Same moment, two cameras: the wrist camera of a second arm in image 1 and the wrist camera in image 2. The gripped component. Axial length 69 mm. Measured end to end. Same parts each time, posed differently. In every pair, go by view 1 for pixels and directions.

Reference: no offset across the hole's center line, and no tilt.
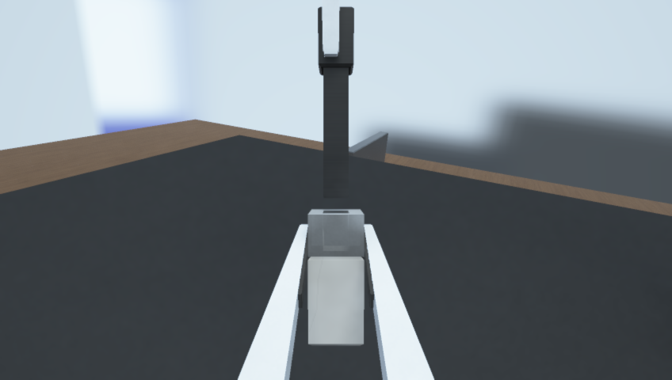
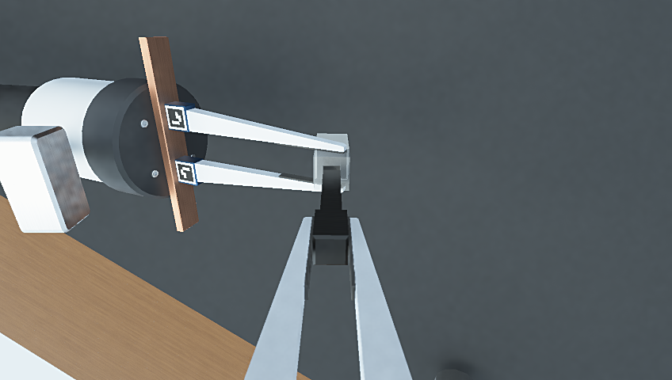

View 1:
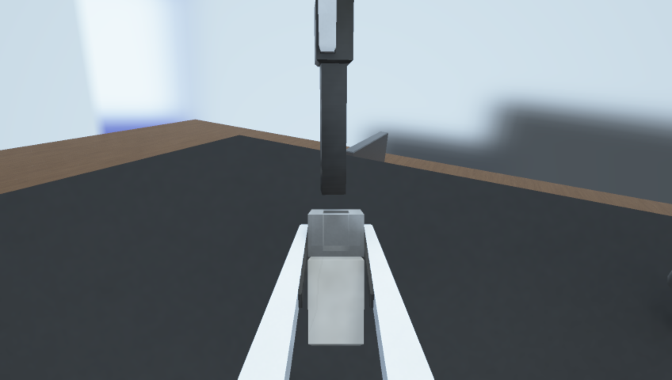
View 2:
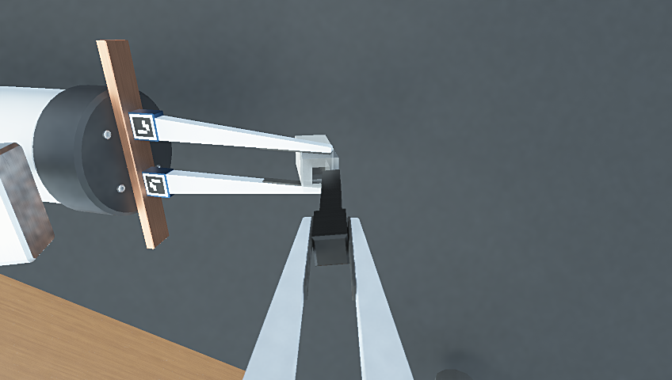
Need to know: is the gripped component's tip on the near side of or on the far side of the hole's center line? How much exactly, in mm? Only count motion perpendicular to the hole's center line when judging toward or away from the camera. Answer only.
4.9 mm to the far side
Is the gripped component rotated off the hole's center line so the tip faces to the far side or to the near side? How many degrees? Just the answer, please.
11° to the far side
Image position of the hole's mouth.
(335, 211)
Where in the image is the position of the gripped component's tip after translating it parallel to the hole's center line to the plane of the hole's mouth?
(332, 210)
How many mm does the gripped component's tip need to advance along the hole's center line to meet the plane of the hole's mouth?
7.4 mm

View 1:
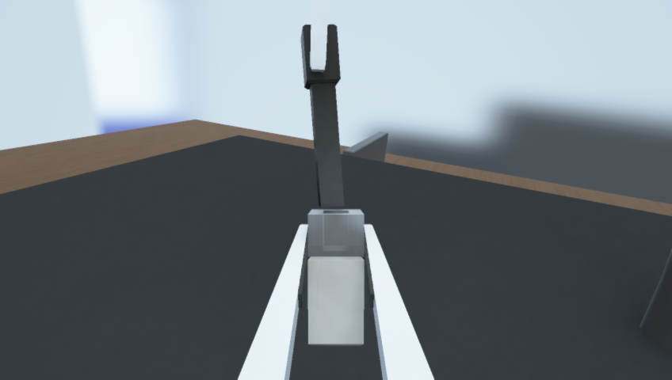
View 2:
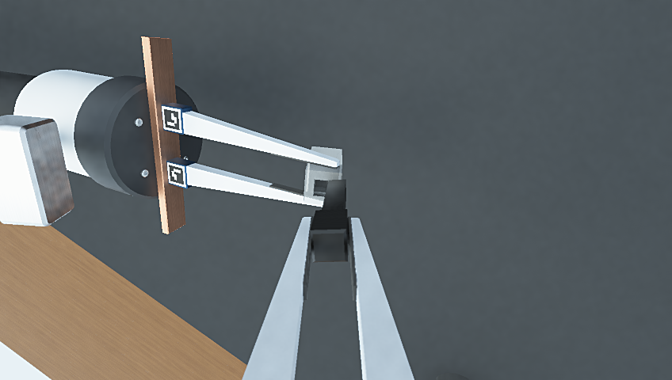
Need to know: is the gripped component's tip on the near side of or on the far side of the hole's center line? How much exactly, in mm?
8.2 mm to the far side
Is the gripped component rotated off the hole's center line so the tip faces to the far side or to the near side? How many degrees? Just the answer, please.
3° to the far side
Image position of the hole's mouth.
(335, 211)
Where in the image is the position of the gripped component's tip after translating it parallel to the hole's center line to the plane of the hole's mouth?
(331, 209)
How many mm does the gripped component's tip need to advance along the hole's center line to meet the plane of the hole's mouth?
1.7 mm
